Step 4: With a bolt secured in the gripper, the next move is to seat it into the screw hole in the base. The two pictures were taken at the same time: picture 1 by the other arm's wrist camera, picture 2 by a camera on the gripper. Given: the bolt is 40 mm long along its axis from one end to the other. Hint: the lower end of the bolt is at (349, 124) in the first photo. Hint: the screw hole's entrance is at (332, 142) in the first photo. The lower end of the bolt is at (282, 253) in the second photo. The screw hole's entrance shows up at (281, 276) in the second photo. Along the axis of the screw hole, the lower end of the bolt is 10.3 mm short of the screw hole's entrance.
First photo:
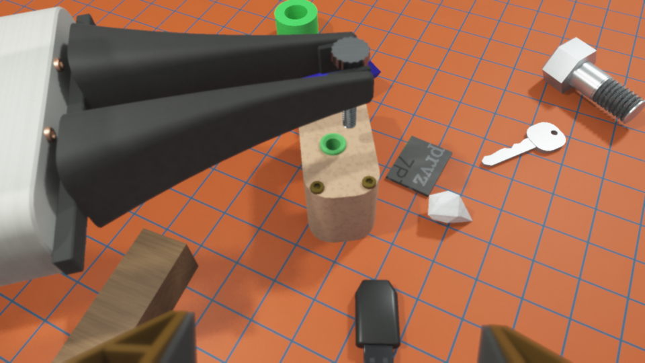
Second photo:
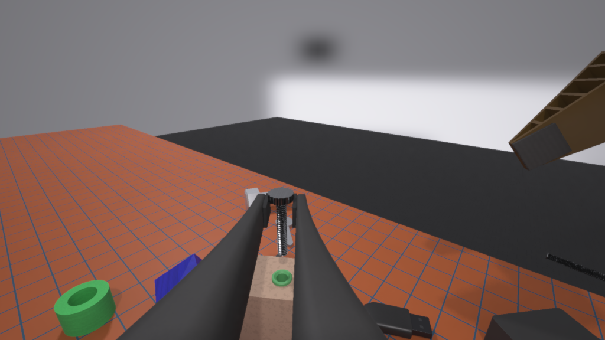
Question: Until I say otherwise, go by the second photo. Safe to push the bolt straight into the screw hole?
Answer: Not yet. Move the bolt 0.7 mm left and 7.4 mm toward the camera. Then push it straight in.
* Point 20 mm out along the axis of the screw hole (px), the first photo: (332, 111)
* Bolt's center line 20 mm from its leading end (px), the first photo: (350, 90)
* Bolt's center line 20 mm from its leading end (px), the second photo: (281, 224)
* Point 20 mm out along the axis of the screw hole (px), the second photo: (281, 247)
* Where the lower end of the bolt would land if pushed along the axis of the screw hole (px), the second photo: (282, 267)
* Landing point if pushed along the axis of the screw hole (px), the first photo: (349, 139)
